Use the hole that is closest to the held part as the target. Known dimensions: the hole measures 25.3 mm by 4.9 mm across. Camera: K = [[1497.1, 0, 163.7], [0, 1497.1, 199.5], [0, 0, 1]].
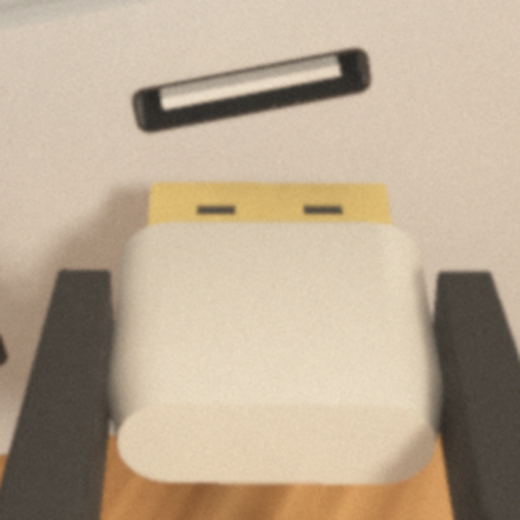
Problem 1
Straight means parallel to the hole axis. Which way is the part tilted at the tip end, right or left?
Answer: Right

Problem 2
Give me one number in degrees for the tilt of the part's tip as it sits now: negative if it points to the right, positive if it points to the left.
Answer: -5°

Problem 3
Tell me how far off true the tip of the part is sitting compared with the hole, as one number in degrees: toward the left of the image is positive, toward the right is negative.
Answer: -5°

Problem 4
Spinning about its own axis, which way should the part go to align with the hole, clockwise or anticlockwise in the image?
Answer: It should go anticlockwise.

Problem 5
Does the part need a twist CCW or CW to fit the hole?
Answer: It needs a 9° twist CCW.

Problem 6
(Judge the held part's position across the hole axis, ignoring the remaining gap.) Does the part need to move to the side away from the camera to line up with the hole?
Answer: No
